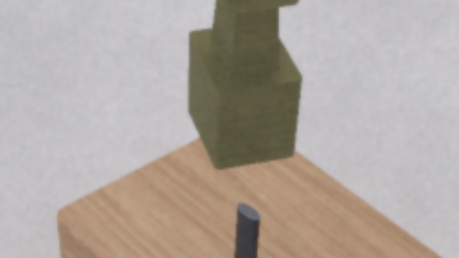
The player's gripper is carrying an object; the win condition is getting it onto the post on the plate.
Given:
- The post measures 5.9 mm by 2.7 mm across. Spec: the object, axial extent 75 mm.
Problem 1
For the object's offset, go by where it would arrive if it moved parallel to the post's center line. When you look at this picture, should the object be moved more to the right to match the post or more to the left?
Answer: right

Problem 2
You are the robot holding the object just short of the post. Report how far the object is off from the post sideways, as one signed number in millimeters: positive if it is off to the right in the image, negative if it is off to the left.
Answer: -2.5 mm

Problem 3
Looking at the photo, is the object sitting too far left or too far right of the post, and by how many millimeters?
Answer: Too far left, 2.5 mm

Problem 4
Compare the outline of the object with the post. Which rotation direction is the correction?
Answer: Counterclockwise

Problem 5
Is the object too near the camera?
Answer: Yes

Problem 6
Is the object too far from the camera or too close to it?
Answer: Too close to the camera, by 2.3 mm.

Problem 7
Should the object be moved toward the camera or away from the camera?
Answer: away from the camera
